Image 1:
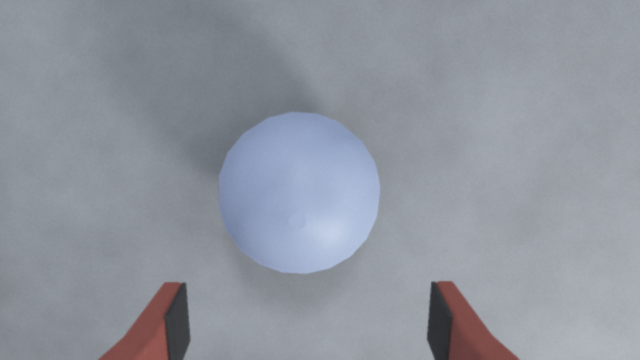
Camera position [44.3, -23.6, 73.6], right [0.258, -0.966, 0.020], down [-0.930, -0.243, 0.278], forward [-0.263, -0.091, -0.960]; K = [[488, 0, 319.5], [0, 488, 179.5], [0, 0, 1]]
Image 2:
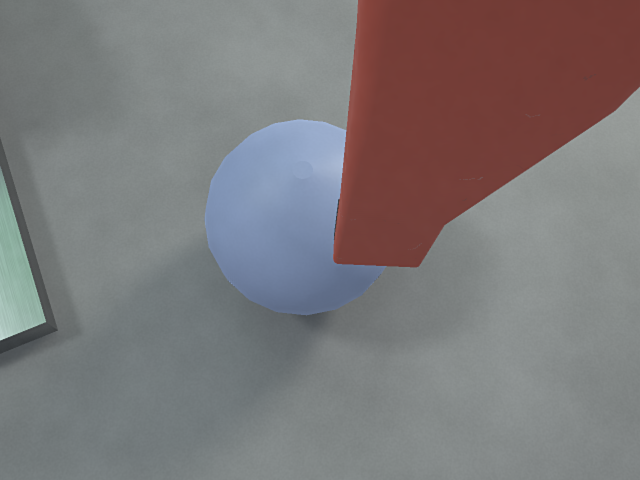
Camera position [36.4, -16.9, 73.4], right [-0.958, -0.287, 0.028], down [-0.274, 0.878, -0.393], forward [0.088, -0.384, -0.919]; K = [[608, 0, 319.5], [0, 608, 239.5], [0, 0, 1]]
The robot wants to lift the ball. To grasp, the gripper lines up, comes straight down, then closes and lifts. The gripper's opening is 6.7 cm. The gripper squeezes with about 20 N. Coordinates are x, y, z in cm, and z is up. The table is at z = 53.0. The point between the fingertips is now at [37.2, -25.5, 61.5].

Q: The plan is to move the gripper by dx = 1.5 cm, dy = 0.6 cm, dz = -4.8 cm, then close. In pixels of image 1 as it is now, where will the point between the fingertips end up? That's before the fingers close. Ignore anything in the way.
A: [303, 202]

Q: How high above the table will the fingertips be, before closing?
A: 3.7 cm

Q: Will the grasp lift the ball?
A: Yes
